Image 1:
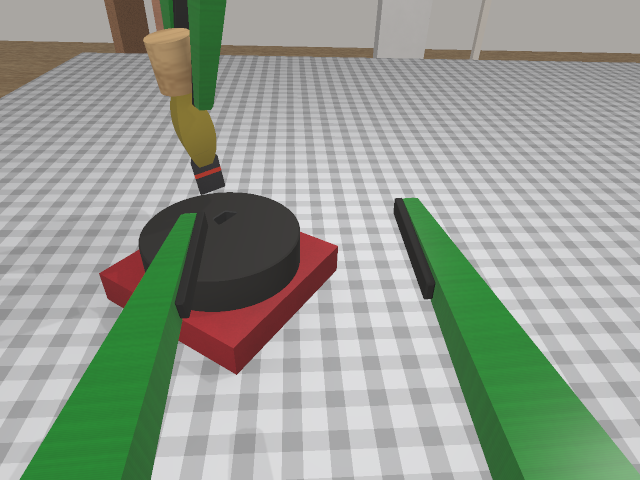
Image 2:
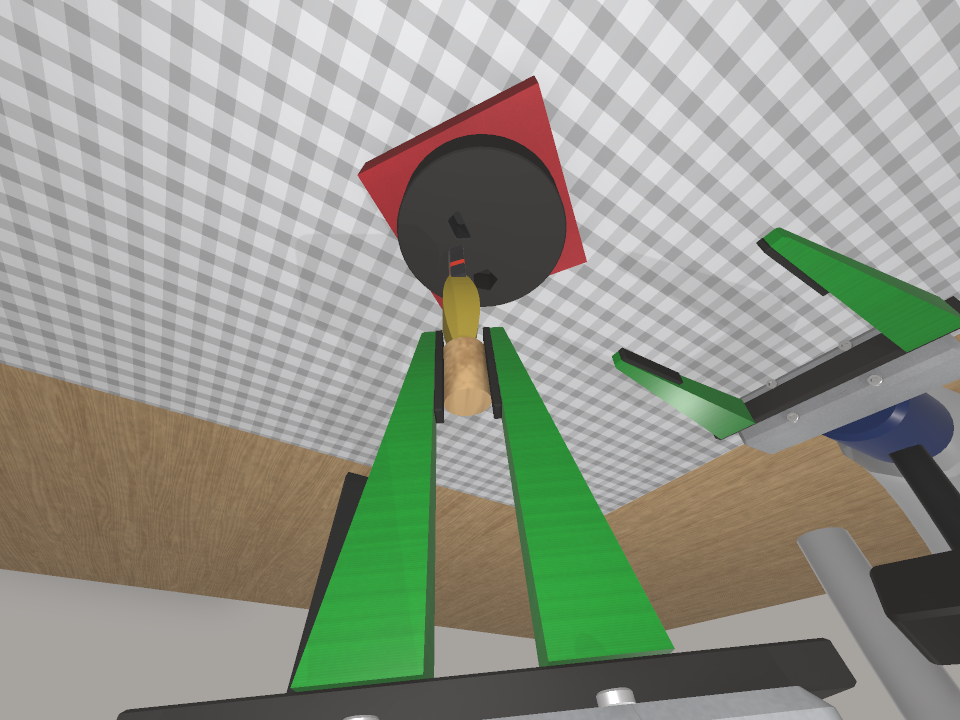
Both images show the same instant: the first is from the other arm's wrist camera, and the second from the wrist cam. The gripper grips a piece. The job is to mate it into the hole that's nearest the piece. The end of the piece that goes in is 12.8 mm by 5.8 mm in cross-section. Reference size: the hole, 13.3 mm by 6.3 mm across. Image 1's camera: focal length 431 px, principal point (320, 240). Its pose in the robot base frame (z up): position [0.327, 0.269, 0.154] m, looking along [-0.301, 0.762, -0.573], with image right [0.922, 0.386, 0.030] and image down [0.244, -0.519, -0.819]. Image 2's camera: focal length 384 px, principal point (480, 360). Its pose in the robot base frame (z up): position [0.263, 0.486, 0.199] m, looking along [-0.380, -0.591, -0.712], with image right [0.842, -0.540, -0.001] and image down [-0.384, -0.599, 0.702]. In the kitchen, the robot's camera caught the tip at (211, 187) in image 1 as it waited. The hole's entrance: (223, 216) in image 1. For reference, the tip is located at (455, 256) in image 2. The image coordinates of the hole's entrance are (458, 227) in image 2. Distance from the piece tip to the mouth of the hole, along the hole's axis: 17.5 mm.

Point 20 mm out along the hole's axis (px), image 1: (219, 181)
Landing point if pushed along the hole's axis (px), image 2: (457, 236)
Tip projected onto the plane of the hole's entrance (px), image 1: (215, 218)

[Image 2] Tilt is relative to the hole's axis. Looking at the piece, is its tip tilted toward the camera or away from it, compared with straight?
toward

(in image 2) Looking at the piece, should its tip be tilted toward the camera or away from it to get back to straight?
away

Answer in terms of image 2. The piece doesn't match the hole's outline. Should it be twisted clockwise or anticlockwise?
anticlockwise

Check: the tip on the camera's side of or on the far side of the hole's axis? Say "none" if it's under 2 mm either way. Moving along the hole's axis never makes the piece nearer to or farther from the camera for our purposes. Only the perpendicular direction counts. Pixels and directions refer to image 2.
Far side

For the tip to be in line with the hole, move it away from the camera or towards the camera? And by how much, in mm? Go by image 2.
Towards, 4.3 mm
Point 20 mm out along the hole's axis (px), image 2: (456, 249)
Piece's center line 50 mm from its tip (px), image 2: (463, 349)

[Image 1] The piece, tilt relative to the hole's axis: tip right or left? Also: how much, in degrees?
Right, 7 deg

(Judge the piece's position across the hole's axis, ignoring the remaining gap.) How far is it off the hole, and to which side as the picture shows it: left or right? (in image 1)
4.3 mm to the left

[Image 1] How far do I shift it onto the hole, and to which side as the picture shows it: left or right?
4.3 mm to the right
